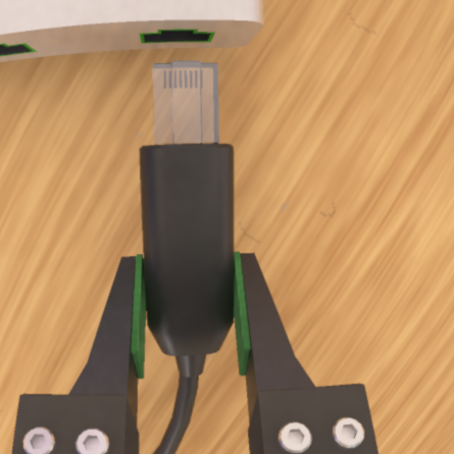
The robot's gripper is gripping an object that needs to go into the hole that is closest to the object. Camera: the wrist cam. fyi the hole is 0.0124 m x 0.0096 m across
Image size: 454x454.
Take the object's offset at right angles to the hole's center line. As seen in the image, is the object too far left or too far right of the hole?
Too far right

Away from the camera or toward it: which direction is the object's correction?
Away from the camera.

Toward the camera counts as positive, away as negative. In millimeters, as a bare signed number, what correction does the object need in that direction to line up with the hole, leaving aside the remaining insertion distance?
-1.5
